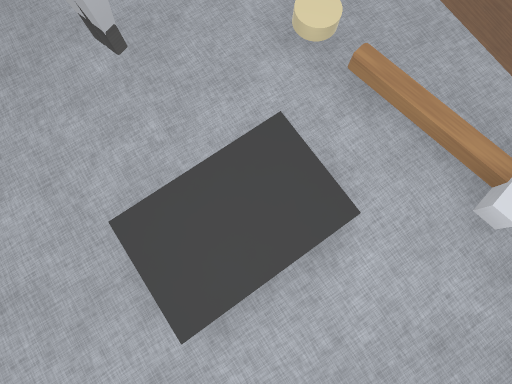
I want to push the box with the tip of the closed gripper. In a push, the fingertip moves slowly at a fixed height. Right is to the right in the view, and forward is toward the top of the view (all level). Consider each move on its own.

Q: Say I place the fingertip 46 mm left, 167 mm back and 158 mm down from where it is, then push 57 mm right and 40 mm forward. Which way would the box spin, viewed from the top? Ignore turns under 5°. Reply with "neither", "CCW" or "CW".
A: neither

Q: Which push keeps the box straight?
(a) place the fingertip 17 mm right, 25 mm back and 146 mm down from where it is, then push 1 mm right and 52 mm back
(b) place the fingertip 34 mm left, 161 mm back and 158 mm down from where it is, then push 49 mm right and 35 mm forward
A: (b)

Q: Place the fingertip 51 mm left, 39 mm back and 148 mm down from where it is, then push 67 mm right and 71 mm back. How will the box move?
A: It slides, and turns counterclockwise by about 25° (seen from above).

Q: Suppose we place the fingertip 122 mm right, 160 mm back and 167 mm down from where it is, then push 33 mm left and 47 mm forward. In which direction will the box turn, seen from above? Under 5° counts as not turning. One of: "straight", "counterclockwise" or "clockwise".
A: straight

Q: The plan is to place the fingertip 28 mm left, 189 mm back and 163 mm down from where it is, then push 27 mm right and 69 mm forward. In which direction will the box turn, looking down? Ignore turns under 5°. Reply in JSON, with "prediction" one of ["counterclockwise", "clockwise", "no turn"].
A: {"prediction": "clockwise"}

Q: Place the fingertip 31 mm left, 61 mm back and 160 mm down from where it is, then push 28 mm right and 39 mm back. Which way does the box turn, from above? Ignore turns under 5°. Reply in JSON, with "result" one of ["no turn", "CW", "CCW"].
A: {"result": "CCW"}

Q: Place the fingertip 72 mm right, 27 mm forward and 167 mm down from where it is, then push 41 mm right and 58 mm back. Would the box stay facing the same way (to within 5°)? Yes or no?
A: No

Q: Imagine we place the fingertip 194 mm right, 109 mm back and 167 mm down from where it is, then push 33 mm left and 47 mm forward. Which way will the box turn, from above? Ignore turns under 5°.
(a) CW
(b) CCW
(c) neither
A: b

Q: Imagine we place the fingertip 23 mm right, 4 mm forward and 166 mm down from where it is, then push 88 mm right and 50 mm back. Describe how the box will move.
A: It slides, and turns clockwise by about 30° (seen from above).
